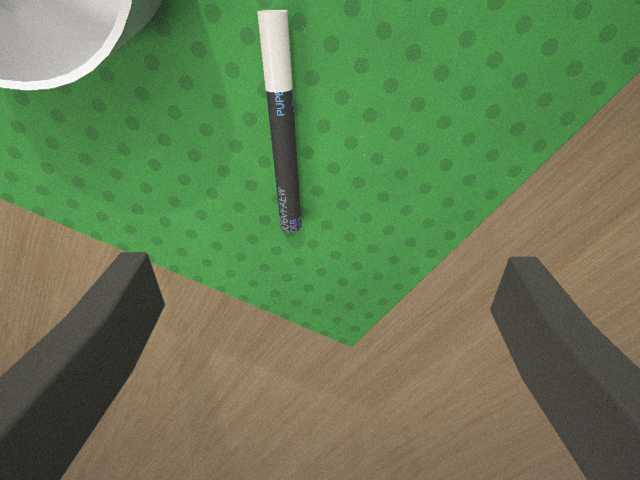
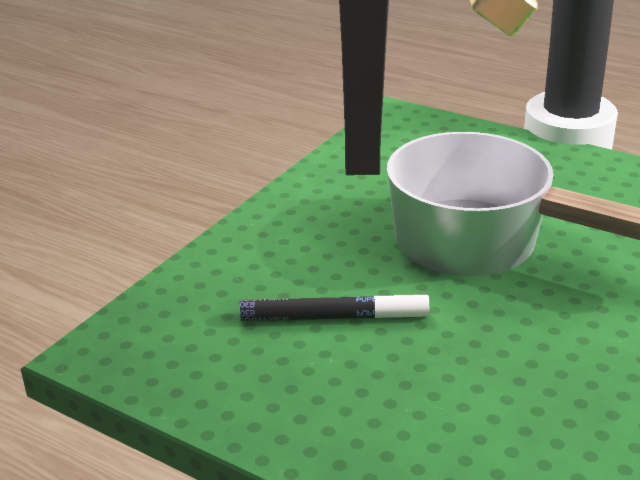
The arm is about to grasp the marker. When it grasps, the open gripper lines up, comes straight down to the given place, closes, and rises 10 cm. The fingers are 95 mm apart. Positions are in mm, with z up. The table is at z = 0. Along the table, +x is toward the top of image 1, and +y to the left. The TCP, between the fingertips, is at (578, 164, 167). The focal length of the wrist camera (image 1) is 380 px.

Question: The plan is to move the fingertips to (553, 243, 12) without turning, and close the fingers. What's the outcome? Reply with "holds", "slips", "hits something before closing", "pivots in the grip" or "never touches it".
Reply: hits something before closing

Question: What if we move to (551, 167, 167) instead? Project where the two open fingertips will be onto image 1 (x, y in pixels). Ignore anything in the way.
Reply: (171, 344) and (466, 349)

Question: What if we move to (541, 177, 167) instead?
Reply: (146, 362) and (428, 367)
